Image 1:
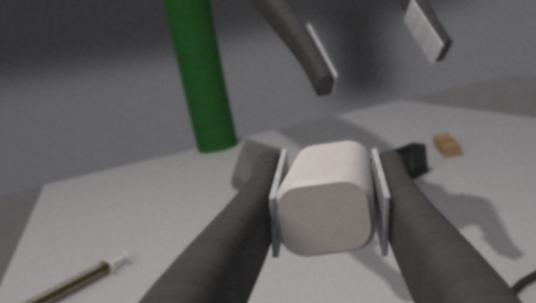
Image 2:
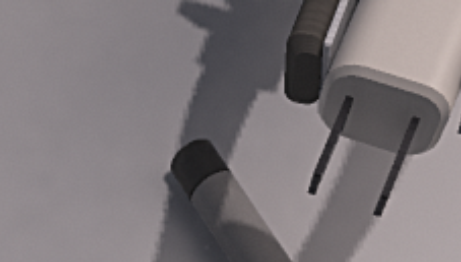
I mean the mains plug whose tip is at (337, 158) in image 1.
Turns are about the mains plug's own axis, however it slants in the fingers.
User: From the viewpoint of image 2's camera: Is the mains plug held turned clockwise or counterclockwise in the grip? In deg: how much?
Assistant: Clockwise, 8 deg
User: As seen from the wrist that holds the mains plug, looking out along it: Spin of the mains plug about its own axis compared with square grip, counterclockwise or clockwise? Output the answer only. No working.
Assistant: Counterclockwise
